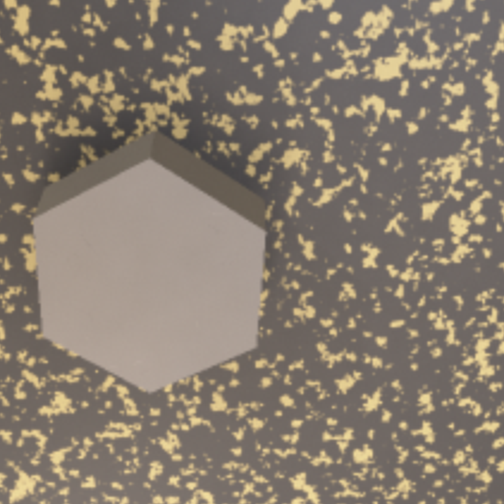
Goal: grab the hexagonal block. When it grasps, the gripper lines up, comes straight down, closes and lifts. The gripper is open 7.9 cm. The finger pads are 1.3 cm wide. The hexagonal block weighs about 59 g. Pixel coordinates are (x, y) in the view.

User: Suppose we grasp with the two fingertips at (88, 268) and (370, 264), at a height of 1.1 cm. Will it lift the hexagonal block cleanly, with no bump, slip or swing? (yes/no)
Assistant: no
